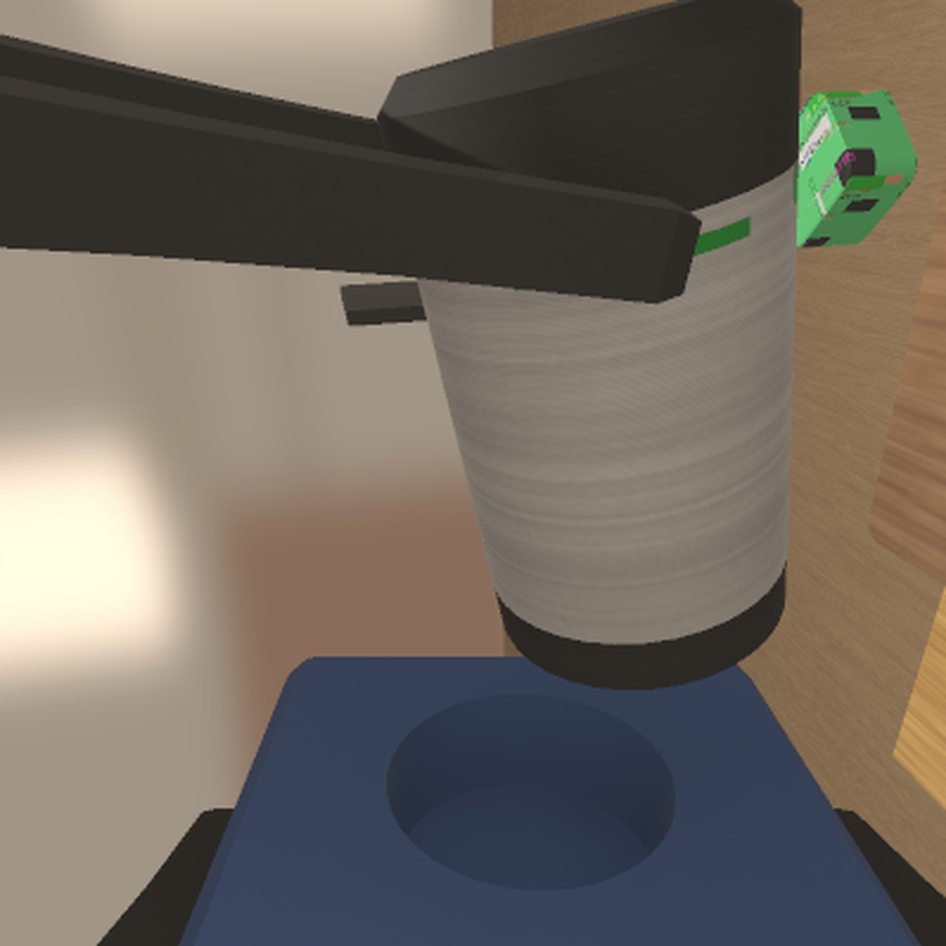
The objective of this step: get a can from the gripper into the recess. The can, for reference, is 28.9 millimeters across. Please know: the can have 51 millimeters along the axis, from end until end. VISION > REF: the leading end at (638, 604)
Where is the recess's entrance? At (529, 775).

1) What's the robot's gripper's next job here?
Tilt the can's tail end 10° to the right and 13° away from the viewer, pivoting on its leading end. Move the can 11 mm to the left and 4 mm toward the viewer. Then guide it straight in.

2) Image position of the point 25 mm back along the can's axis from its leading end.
(613, 385)

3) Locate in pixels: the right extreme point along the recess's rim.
(675, 792)

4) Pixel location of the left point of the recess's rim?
(391, 758)

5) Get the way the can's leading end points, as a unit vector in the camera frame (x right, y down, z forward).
[0.21, 0.80, 0.55]

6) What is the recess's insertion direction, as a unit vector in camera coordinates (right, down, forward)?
[0.00, 0.92, 0.40]

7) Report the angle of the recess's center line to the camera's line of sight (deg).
50°

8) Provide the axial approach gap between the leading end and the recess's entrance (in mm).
21 mm

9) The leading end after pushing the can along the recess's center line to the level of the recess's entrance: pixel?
(621, 765)

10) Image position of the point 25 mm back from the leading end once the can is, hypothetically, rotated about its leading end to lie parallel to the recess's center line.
(662, 365)
